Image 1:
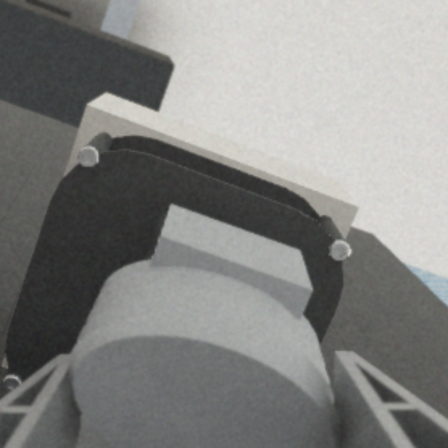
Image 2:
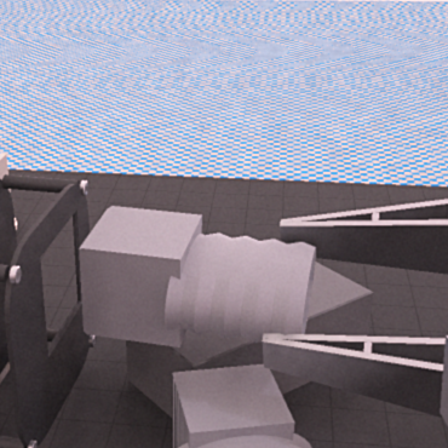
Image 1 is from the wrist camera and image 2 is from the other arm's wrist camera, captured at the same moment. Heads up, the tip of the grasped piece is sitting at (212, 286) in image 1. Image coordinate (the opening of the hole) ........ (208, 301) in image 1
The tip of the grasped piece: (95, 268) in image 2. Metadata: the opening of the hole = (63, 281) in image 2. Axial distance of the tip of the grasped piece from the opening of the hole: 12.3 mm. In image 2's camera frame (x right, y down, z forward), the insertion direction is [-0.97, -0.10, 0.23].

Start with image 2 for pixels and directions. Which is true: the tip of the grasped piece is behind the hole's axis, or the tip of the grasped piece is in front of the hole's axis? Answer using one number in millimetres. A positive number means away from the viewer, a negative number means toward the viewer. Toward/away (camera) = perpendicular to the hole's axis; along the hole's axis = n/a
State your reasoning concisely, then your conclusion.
Image 2: tip at (95, 268), hole at (63, 281)
Image 1: tip at (212, 286), hole at (208, 301)
Let g be the gap along the axis, d the offset away from image 2's camera, and s the offset downward in image 2
s ≈ -5.5 mm
In image 2 it looks 10.0 mm out along the axis: 0.95 g + 0.31 d = 10.0
In image 1 it looks 0.8 mm across the axis (right is positive): 0.64 d - 0.76 s = 0.8
Solving: g = 12.2 mm, d = -5.3 mm
=> -5.3
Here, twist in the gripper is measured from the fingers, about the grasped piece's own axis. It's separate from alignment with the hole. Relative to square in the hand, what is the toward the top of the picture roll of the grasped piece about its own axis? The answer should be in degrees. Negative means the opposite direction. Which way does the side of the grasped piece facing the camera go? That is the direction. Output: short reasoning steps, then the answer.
Across its tip, its midline runs from (93, 227) to (97, 307)
Square in the fingers, that would run from (88, 237) to (102, 296)
So it's rolled about 21° toward the top of the picture
=> +21
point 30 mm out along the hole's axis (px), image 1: (207, 344)
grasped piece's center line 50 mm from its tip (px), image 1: (207, 369)
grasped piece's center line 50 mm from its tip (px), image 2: (247, 286)
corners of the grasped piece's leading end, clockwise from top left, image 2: (107, 208), (110, 285), (83, 330), (78, 248)
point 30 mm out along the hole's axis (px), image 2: (149, 291)
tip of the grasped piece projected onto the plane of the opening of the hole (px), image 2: (60, 264)
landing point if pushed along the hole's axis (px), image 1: (212, 272)
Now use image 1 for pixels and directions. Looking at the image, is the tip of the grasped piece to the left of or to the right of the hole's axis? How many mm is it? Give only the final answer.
right, 0.9 mm
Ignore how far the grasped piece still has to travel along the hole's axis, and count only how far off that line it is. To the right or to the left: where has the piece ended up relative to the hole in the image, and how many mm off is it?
To the right, 0.9 mm
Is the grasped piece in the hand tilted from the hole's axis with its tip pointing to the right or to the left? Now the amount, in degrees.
right, 1 deg
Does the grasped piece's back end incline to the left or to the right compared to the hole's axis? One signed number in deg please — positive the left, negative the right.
+1
